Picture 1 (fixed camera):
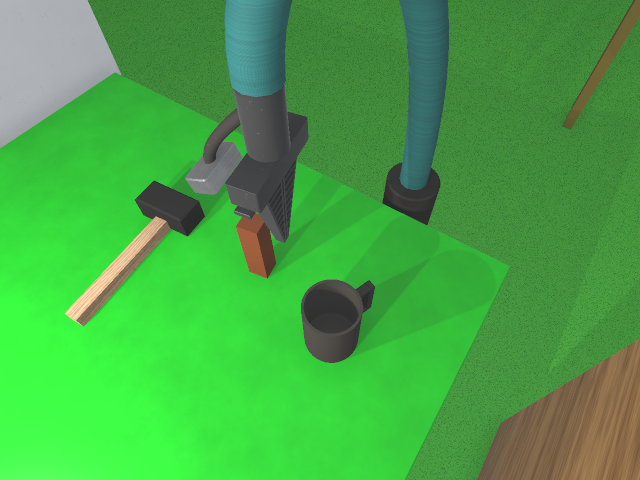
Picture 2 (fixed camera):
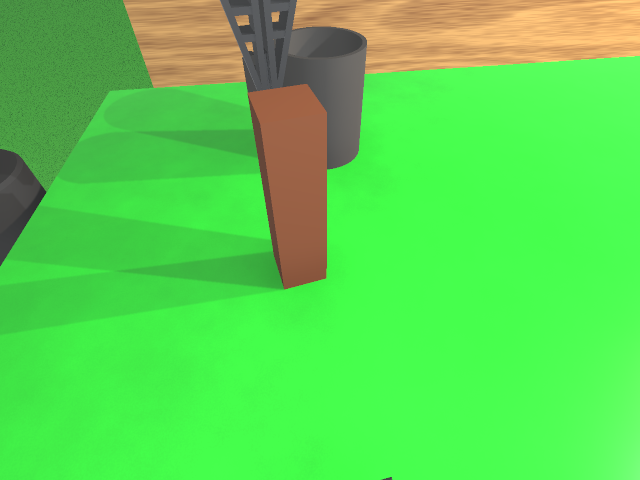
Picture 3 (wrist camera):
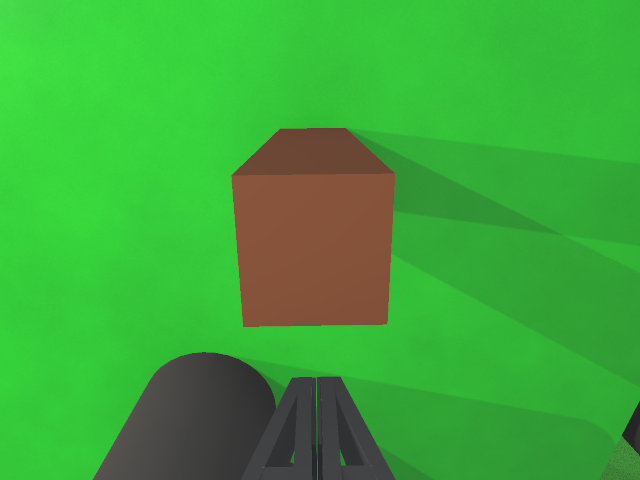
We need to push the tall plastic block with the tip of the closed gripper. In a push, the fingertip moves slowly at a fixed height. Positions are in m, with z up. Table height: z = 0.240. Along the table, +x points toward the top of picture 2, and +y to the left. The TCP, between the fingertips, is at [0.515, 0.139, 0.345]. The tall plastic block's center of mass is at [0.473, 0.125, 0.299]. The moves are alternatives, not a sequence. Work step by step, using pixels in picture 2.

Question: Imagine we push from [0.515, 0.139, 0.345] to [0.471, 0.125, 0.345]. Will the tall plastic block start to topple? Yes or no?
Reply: Center of mass: [293, 201]
Path: [268, 89] to [289, 130]
The push is 0.105 m up, and the edge of the base is 0.015 m past the center of mass.
Tipping takes table friction over about 0.1, and most tables have more.
Answer: Yes

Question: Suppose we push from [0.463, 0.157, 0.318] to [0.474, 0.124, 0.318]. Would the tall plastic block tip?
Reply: Center of mass: [293, 201]
Path: [229, 186] to [294, 173]
The push is 0.078 m up, and the edge of the base is 0.015 m past the center of mass.
Tipping takes table friction over about 0.2, and most tables have more.
Answer: Yes.
